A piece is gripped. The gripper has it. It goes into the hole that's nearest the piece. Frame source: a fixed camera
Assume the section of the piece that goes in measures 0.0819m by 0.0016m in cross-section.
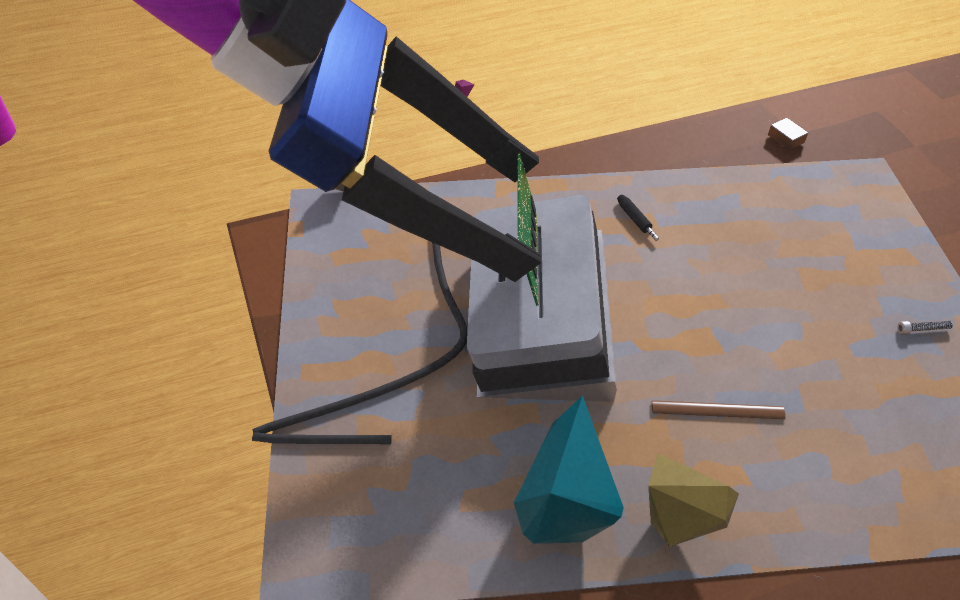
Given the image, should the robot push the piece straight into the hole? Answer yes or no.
Yes. It's lined up and straight, so guide it straight in.
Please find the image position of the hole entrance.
(539, 269)
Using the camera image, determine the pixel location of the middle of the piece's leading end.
(536, 258)
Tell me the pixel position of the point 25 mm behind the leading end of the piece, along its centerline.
(529, 231)
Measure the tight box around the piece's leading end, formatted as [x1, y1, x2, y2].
[534, 217, 538, 303]
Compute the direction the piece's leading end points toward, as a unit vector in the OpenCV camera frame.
[0.24, 0.64, 0.73]
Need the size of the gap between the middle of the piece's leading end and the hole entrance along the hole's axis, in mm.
11
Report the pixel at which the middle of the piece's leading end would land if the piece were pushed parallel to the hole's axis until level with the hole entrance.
(539, 269)
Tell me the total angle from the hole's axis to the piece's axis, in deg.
0
